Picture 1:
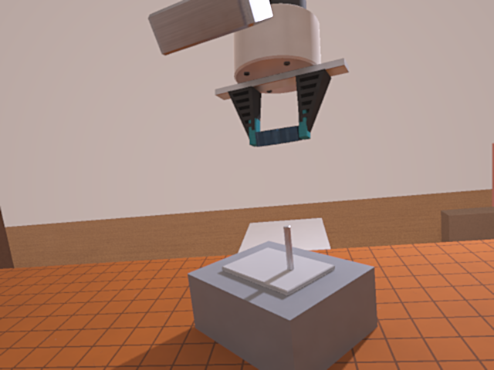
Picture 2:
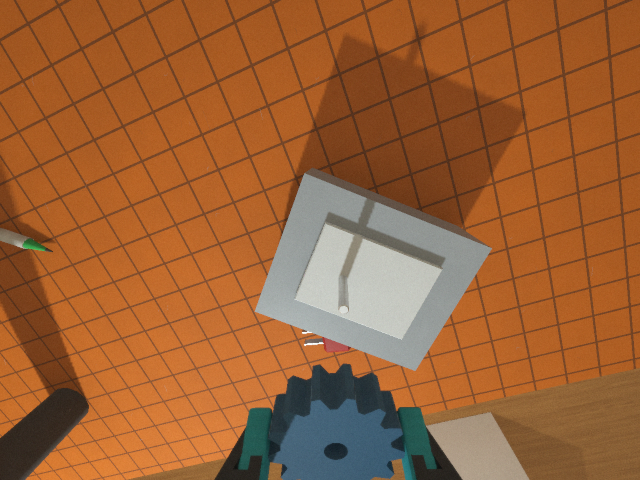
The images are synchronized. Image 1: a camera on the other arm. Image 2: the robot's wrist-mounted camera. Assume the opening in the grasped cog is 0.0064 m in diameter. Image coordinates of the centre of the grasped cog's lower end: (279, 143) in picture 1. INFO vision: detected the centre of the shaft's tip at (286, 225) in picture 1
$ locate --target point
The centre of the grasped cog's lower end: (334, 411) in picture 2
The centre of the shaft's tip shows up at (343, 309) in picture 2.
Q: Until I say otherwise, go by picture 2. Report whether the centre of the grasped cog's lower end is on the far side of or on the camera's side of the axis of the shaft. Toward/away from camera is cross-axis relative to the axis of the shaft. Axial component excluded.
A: camera's side
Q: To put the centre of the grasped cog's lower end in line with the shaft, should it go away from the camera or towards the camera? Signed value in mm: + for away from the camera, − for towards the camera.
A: 8.3
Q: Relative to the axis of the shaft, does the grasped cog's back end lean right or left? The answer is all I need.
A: right
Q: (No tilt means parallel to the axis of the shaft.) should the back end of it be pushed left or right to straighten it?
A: left
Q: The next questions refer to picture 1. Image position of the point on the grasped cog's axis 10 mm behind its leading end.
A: (277, 131)
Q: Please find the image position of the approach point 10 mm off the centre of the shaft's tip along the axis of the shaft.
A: (285, 214)
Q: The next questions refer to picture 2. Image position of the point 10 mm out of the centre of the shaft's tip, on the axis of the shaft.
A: (343, 320)
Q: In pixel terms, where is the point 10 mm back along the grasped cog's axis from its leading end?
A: (335, 444)
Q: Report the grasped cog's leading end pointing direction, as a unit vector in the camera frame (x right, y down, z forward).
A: [0.01, -0.32, 0.95]
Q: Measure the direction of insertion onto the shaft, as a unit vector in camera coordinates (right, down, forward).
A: [0.07, -0.30, 0.95]
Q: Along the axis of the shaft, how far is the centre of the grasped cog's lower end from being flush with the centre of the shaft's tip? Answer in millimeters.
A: 71.1 mm
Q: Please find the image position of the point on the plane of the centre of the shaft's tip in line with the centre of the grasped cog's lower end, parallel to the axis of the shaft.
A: (336, 296)
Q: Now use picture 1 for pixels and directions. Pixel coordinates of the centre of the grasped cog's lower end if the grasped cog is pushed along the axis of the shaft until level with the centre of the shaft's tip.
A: (287, 228)
